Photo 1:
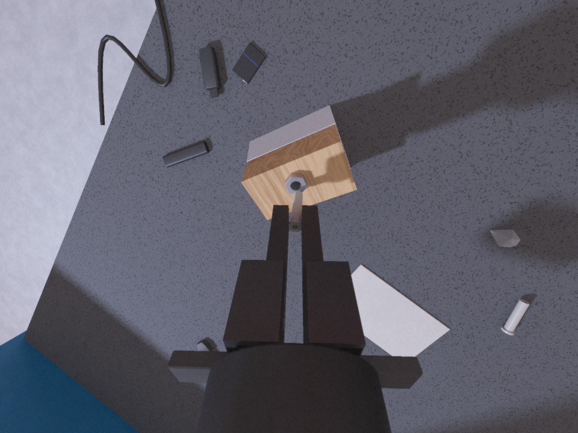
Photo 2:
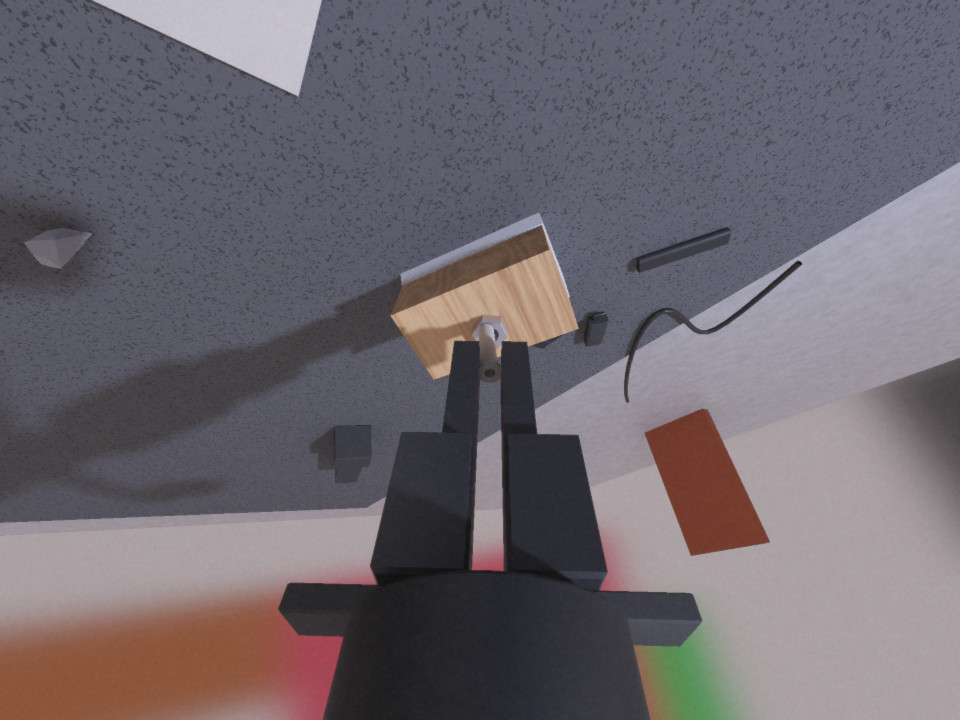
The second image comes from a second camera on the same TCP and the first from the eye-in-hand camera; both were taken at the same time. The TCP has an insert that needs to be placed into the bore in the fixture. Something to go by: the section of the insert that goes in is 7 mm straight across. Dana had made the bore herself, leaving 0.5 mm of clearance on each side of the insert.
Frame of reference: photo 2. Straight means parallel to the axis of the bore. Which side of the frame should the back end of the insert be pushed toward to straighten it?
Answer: Left
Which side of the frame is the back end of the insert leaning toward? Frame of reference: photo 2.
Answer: Right
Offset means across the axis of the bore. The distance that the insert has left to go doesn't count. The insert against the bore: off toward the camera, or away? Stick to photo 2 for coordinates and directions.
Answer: toward the camera
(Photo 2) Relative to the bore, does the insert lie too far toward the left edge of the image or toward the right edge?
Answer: It lies too far toward the left edge.
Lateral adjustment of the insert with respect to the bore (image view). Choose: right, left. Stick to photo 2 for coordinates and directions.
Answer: Right
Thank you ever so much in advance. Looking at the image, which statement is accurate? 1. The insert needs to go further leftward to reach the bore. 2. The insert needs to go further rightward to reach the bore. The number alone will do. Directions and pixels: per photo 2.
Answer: 2
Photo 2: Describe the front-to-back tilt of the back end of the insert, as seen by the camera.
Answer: Leaning toward the camera
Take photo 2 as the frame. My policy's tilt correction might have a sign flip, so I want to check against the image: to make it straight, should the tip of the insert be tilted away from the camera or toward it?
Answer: The tip should be tilted toward the camera.
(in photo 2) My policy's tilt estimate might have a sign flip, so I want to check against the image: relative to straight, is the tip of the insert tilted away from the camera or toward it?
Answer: The tip is tilted away from the camera.
